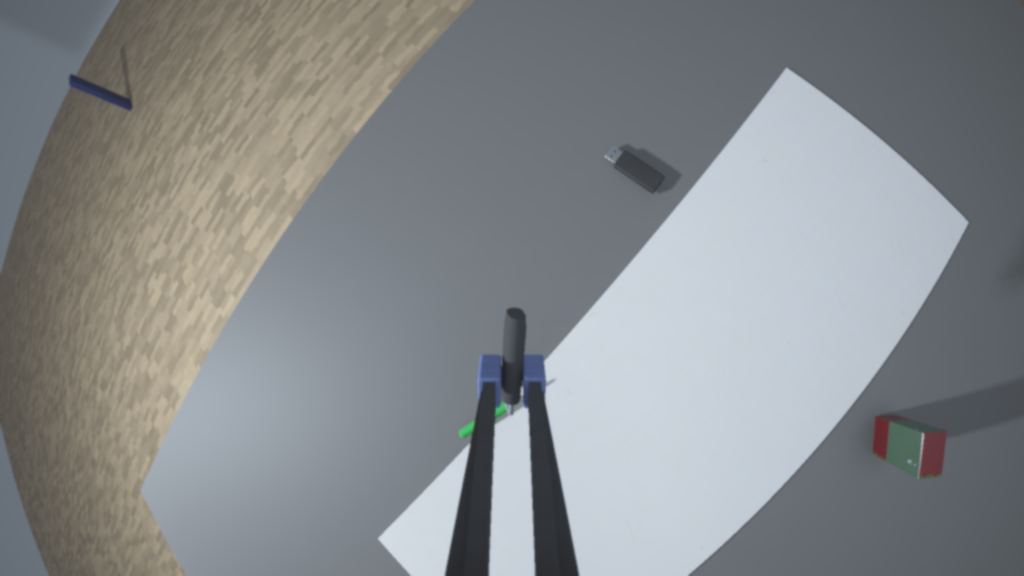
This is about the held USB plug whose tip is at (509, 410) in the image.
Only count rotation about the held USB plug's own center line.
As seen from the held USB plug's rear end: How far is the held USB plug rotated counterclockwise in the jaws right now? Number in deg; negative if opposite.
15
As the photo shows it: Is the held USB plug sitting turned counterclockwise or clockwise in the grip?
counterclockwise
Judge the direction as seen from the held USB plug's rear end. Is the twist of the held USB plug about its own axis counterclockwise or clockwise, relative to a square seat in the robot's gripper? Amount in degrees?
counterclockwise, 15°
